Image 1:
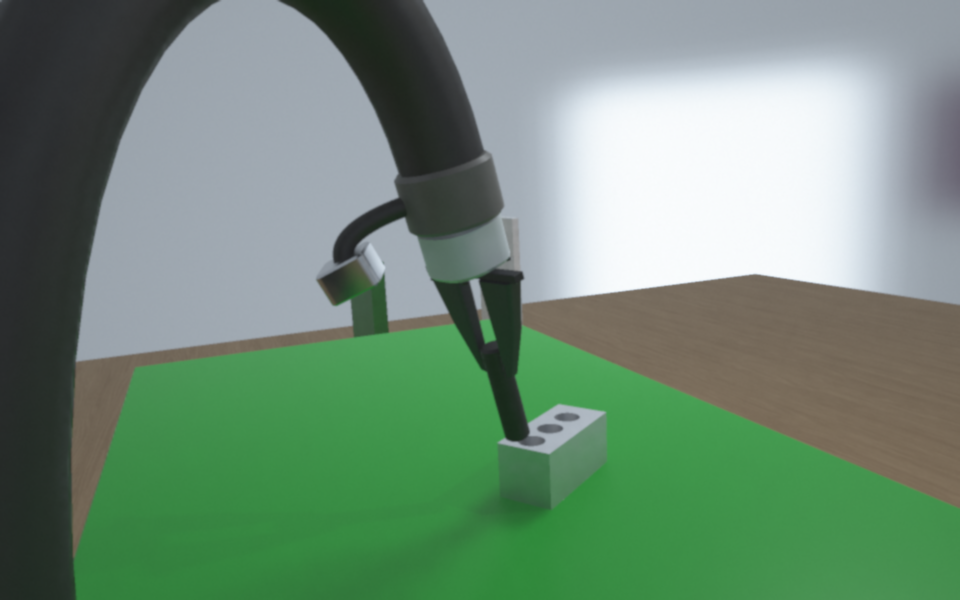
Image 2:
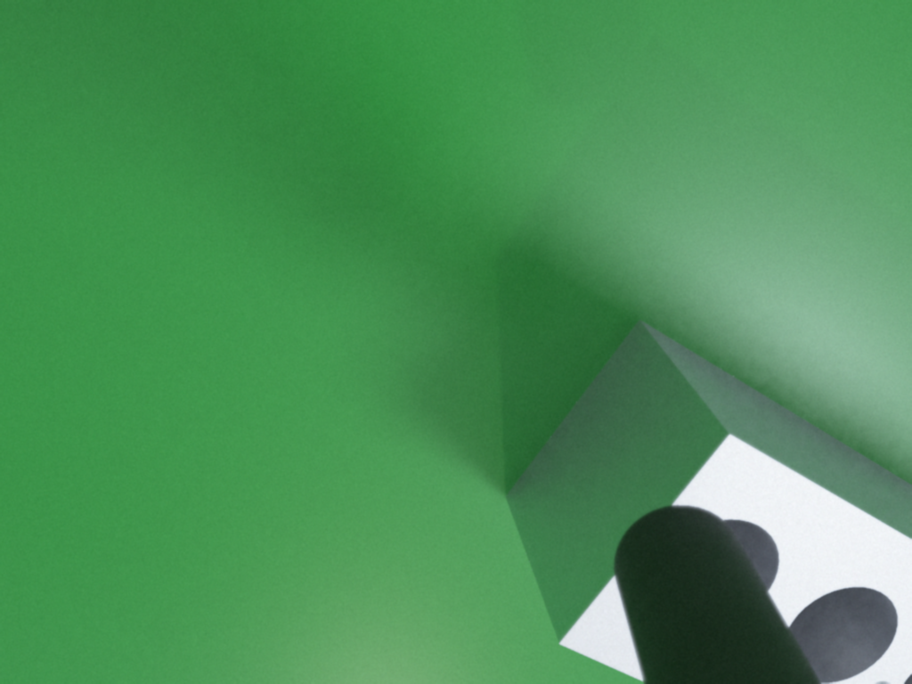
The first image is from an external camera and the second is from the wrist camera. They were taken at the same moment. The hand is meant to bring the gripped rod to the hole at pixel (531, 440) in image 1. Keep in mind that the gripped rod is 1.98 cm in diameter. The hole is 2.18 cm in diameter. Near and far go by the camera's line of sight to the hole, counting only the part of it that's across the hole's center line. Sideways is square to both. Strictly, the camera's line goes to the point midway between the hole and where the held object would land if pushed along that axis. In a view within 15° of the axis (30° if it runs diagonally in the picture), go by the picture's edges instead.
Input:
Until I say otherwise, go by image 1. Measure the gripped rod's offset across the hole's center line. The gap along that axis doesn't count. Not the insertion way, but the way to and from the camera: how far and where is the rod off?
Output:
12.1 mm too close to the camera

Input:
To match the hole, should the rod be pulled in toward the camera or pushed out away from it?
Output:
Pushed out

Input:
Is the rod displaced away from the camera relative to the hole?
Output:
No

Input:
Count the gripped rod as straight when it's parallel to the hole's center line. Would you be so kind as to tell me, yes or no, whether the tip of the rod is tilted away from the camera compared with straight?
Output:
Yes

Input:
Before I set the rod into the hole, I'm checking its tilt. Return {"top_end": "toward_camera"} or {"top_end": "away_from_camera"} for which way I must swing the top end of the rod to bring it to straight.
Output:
{"top_end": "away_from_camera"}

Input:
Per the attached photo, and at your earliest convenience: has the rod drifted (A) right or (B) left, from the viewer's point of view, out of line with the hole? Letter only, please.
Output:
B

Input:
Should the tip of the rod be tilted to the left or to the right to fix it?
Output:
The tip should be tilted to the left.
